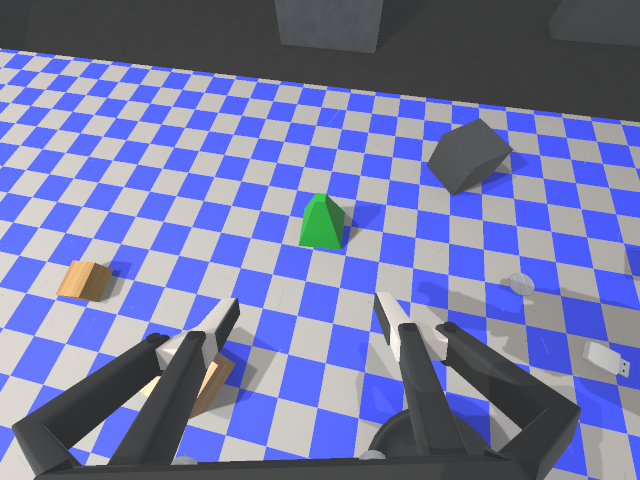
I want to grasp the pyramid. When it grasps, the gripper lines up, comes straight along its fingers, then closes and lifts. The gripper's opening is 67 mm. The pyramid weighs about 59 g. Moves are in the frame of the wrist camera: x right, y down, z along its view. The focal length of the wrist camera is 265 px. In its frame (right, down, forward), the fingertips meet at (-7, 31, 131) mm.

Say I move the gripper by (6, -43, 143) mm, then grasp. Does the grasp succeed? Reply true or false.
false

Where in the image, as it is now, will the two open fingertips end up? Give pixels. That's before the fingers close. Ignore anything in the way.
(286, 230) and (351, 227)

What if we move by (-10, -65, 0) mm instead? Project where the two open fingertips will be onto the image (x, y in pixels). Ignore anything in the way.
(219, 174) and (354, 168)

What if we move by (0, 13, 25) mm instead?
(252, 317) and (365, 313)

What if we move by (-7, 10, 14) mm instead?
(235, 318) and (356, 313)

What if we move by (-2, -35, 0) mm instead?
(235, 236) and (370, 230)

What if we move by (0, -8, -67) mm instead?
(157, 342) and (430, 332)
